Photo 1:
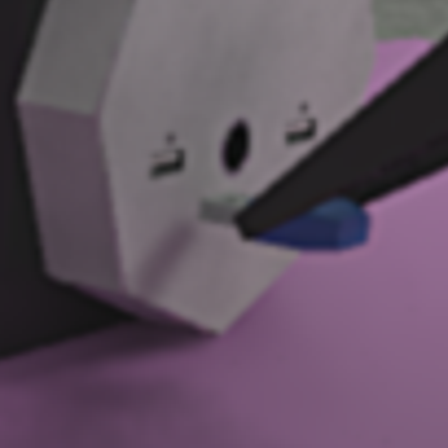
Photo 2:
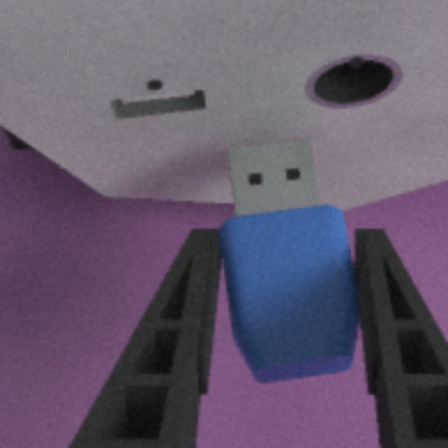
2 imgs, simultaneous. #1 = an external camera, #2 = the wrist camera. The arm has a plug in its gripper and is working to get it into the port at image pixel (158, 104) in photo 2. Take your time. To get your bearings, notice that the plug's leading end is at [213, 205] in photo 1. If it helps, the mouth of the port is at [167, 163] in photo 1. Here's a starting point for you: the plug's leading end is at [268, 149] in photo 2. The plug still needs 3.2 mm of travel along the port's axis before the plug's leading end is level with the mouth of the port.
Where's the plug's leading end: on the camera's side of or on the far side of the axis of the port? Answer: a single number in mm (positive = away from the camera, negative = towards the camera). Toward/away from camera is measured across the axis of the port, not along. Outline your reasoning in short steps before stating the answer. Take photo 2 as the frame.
Photo 2: tip at [268, 149], port at [158, 104]
Photo 1: tip at [213, 205], port at [167, 163]
Let g be the gap along the axis, d the offset away from photo 2's camera, and s the offset to the right in photo 2
s ≈ 14.3 mm
In photo 2 it looks 7.7 mm out along the axis: 0.86 g + 0.51 d - 0.03 s = 7.7
In photo 1 it looks 6.5 mm across the axis (down is positive): 0.97 d - 0.26 s = 6.5
Solving: g = 3.2 mm, d = 10.5 mm
Answer: 10.5
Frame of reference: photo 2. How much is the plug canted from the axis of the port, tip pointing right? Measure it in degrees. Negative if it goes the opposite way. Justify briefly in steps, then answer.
Tip at [268, 149]
30 mm back along its center line: [300, 347]
If it were straight, that would be at [299, 350]
The difference has a component of 1.2 px right
At about 7.66 px/mm, that's 1.2 / 7.66 = 0.2 mm
Its tail end leans asin(0.2 / 30) = 0° that way
Answer: 0
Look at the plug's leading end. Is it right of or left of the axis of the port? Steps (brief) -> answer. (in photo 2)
Tip at [268, 149], port at [158, 104]
Gap along the axis ≈ 3.2 mm
Pushed straight in, it lands at [266, 129]
Its miss has a component of 103.0 px right
Scale that way ≈ 7.21 px/mm
Offset = 103.0 / 7.21 = 14.3 mm
Answer: right
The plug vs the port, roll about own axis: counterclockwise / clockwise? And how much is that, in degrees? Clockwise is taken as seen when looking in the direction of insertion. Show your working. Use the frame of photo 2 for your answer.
Across its tip, its midline runs from [227, 154] to [310, 144]
Matched to the port, that would run from [227, 154] to [310, 144]
So it's rolled about 0°
Answer: 0 degrees
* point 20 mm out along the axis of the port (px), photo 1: [251, 182]
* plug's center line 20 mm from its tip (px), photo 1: [297, 221]
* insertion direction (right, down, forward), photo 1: [-0.73, -0.21, 0.65]
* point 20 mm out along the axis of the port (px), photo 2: [172, 240]
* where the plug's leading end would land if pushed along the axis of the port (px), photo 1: [200, 202]
